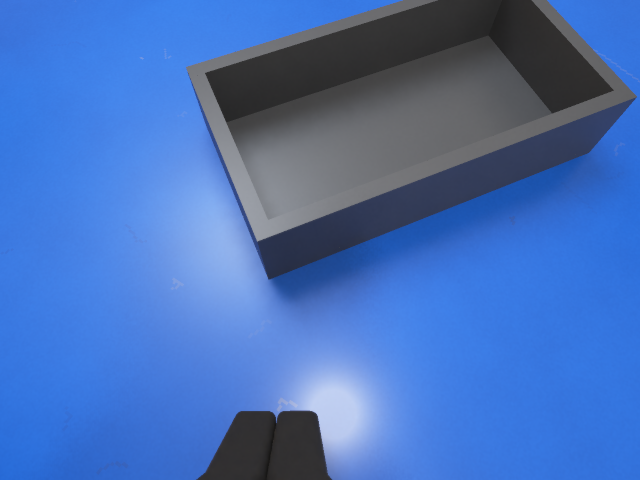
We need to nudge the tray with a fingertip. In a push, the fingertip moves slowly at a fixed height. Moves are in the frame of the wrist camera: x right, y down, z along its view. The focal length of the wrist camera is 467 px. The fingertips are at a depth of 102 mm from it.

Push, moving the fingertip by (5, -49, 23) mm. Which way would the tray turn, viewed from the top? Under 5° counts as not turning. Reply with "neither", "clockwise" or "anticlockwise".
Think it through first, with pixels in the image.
The push goes from (276, 433) to (302, 214).
In the image, it goes mostly up.
The center of mass is at (398, 120). Projected to the push's height, it's at (396, 129).
The push's line passes left of the center of mass.
Pushing up, left of the center of mass, turns it clockwise.
Answer: clockwise
